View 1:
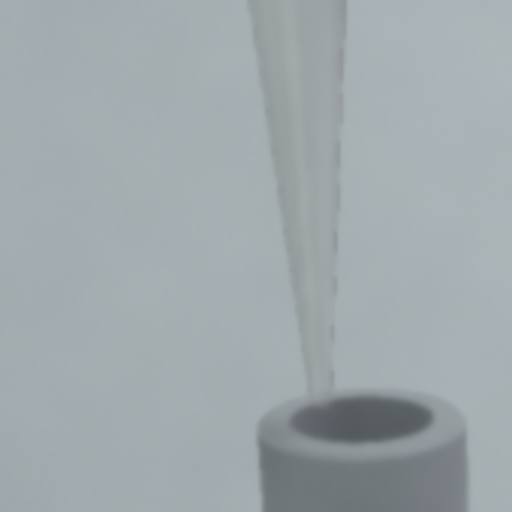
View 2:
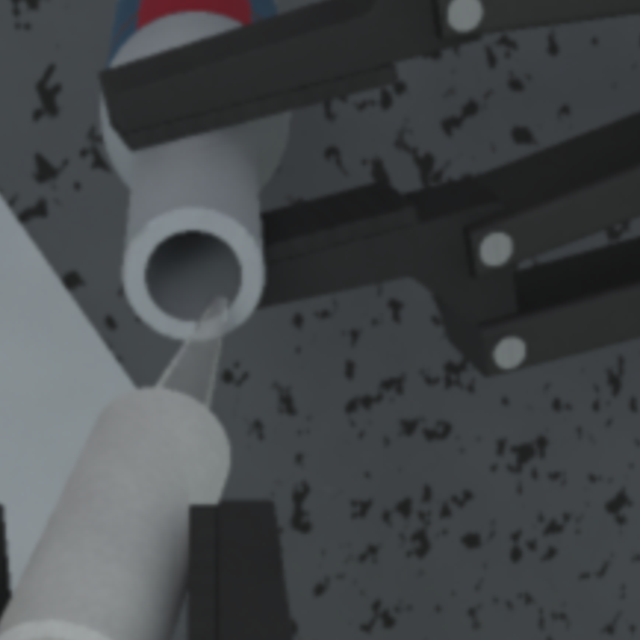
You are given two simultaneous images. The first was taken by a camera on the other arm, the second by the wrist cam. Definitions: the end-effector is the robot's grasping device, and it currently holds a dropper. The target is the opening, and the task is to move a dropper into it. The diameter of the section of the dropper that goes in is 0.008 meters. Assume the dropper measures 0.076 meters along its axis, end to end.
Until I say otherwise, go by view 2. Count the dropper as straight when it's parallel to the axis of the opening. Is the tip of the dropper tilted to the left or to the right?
The tip is tilted to the right.

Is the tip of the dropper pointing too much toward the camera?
Yes

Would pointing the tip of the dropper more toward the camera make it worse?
Yes

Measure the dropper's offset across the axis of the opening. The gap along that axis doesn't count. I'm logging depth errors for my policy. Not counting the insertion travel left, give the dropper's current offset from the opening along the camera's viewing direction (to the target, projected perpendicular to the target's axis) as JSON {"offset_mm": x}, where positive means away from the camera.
{"offset_mm": 2}

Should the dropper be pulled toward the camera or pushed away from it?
pulled

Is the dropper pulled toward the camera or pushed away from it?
pushed

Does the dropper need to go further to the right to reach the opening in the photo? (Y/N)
N

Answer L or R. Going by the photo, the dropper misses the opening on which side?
R
